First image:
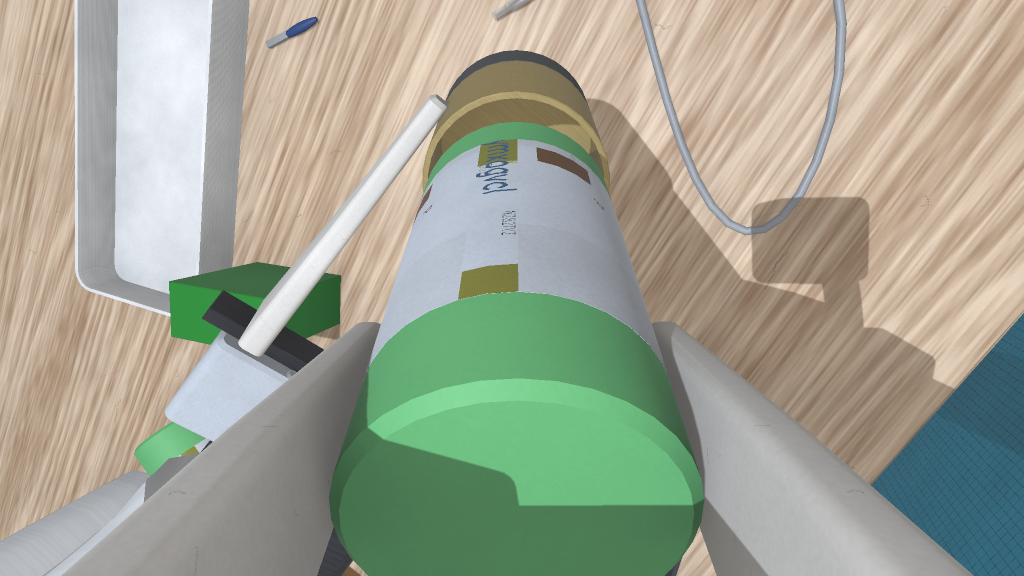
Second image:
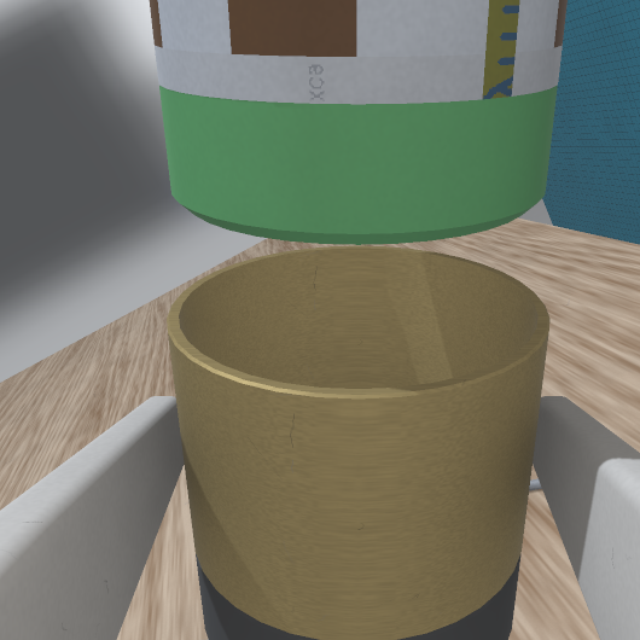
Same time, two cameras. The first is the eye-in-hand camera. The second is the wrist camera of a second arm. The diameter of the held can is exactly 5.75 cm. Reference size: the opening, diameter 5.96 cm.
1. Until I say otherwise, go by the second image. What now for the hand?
It's lined up and straight, so guide it straight in.

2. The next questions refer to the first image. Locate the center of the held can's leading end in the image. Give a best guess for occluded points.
(516, 211)

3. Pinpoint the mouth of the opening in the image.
(516, 187)

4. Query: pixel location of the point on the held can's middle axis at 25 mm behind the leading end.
(516, 249)

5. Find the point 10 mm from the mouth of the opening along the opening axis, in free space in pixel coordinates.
(516, 199)

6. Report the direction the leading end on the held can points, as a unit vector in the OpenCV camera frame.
[0.00, -0.53, 0.85]

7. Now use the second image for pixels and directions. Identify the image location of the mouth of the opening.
(358, 303)

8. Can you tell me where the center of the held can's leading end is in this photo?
(358, 192)

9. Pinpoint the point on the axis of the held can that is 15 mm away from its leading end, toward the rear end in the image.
(358, 92)

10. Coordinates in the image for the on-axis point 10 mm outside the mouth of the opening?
(358, 246)

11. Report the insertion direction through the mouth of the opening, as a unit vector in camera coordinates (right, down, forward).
[0.00, 0.90, 0.44]

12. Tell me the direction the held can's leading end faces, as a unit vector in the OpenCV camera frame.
[0.00, 0.90, 0.44]

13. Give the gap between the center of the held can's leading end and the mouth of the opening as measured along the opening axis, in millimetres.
19.0 mm

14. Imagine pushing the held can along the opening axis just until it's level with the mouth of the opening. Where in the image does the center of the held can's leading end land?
(358, 303)

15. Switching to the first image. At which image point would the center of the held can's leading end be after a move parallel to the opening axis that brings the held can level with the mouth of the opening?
(516, 187)

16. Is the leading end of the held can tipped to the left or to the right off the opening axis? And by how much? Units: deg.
0 deg
